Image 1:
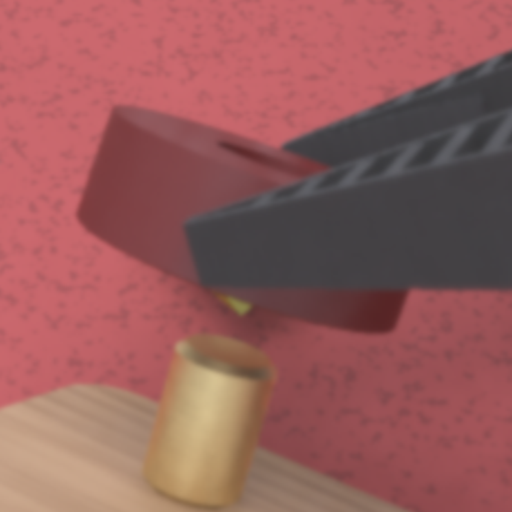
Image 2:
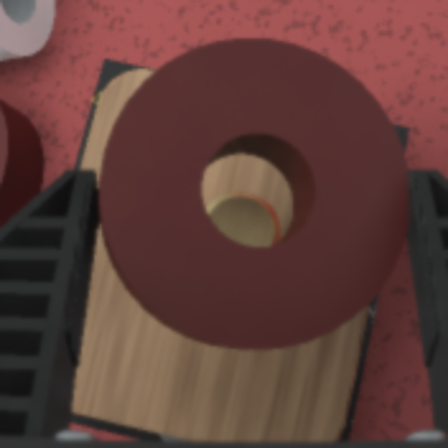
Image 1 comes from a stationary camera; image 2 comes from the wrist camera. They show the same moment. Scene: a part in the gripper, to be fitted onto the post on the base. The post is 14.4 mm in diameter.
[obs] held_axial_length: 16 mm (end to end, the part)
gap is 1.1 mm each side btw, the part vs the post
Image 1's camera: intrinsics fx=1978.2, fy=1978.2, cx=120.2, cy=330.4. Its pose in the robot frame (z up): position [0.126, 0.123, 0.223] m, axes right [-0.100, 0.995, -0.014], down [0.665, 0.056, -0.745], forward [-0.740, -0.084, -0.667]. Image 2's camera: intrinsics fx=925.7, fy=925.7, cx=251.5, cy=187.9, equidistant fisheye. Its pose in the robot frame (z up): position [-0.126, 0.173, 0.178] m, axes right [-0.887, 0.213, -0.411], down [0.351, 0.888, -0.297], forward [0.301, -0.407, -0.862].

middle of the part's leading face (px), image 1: [235, 270]
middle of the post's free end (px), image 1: [229, 350]
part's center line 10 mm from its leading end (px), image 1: [260, 201]
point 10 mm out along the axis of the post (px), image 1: [248, 282]
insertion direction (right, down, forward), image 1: [-0.25, 0.92, 0.29]
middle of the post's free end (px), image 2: [239, 230]
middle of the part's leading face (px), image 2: [242, 205]
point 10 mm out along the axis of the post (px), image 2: [242, 219]
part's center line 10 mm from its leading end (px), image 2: [253, 195]
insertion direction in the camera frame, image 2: [-0.06, 0.22, 0.97]
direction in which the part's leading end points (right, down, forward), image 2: [-0.17, 0.16, 0.97]
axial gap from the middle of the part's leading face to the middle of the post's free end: 11.1 mm
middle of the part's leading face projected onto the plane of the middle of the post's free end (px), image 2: [239, 218]
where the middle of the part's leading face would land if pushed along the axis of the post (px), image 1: [213, 346]
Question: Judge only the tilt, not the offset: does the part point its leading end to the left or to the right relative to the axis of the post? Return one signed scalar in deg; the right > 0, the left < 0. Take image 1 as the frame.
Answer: -4
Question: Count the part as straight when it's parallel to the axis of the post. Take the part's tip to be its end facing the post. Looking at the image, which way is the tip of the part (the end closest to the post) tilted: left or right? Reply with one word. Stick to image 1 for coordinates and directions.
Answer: left
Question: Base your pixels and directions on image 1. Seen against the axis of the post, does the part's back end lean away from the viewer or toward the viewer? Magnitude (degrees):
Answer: away, 6 degrees
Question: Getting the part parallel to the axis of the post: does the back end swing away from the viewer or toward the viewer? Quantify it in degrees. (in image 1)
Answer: toward, 6 degrees
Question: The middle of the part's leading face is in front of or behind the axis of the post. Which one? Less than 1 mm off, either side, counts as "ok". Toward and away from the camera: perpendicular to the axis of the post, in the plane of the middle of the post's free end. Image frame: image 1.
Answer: ok
